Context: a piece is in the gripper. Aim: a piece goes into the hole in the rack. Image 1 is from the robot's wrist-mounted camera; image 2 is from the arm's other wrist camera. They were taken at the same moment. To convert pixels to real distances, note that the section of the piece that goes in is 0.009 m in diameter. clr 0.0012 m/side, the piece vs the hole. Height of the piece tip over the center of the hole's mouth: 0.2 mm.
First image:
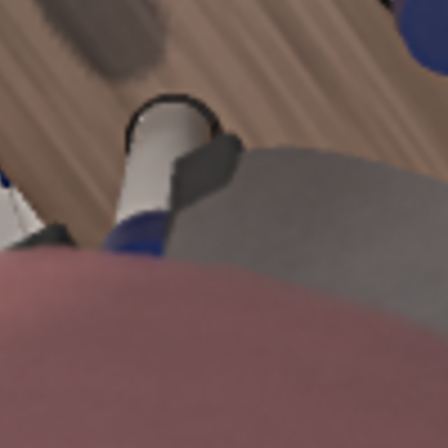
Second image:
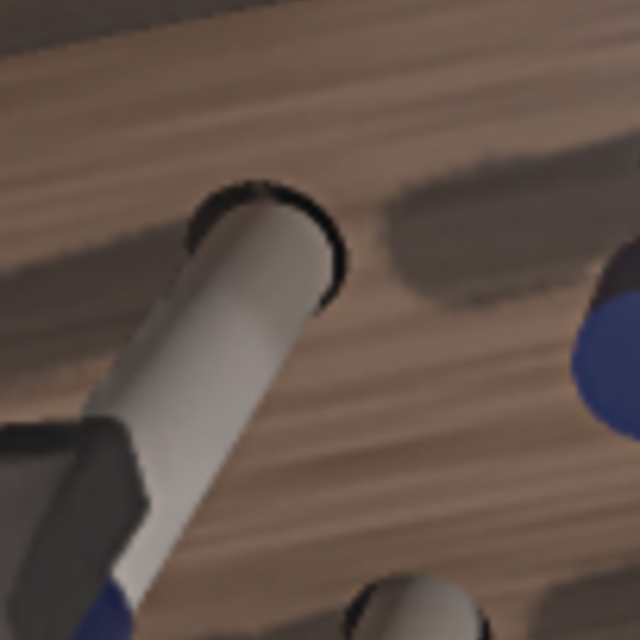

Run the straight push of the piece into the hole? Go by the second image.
Yes. It's lined up and straight, so slide it straight in.

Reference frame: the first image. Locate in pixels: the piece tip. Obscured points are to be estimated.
[172, 138]

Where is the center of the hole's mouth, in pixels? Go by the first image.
[174, 141]

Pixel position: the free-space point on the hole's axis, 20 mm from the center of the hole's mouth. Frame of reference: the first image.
[170, 188]

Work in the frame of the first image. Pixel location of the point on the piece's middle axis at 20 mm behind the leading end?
[167, 184]

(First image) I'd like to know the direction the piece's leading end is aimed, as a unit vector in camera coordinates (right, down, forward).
[-0.03, -0.19, 0.98]

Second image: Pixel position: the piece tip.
[274, 252]

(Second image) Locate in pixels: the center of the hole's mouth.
[267, 252]

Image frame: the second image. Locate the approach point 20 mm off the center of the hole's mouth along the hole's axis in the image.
[181, 380]

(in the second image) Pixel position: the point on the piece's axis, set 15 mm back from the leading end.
[212, 346]

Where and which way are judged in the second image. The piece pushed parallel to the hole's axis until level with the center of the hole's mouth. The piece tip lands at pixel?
[274, 251]

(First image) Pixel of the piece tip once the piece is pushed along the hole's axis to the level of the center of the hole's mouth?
[172, 137]
